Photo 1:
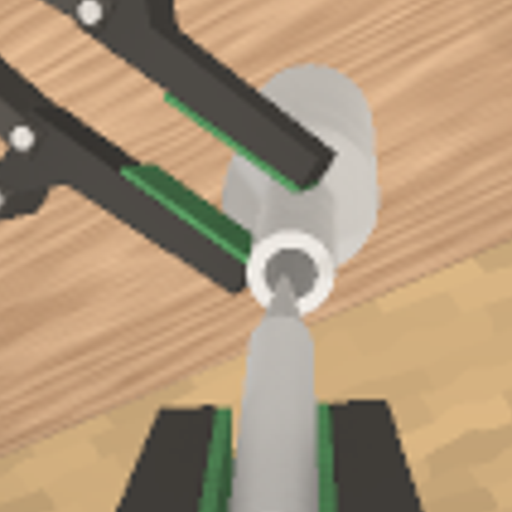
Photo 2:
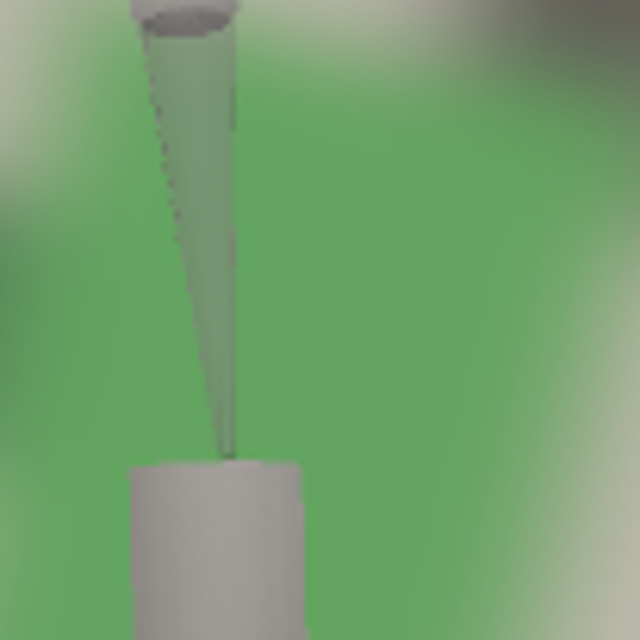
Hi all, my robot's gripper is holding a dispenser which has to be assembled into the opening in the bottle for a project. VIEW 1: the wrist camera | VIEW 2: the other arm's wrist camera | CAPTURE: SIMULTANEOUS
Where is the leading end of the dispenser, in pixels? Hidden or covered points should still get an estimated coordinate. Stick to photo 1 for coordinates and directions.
[284, 279]

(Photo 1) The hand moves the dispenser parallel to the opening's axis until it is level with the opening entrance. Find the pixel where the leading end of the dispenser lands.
[284, 277]

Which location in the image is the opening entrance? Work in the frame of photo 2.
[215, 468]

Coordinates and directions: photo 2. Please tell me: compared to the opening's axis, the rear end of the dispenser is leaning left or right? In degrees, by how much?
4° left

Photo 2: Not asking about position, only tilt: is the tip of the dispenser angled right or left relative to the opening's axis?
right

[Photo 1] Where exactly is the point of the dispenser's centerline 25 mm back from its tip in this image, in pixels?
[282, 317]

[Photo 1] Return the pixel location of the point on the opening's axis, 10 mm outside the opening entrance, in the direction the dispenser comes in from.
[288, 291]

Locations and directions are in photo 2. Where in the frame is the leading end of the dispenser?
[227, 455]

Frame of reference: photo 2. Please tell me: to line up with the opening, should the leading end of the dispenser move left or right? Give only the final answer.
left

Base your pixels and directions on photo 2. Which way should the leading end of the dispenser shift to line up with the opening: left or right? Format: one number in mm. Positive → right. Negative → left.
-1.2

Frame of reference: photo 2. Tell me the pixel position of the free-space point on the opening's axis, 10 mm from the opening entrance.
[212, 361]

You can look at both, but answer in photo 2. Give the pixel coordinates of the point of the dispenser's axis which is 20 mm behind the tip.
[206, 240]

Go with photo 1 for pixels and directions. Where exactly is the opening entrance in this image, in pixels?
[290, 274]

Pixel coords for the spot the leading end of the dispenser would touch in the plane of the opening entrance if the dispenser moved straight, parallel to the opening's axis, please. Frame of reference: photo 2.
[227, 467]

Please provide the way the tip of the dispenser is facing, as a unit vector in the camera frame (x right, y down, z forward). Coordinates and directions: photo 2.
[0.10, 0.99, 0.04]
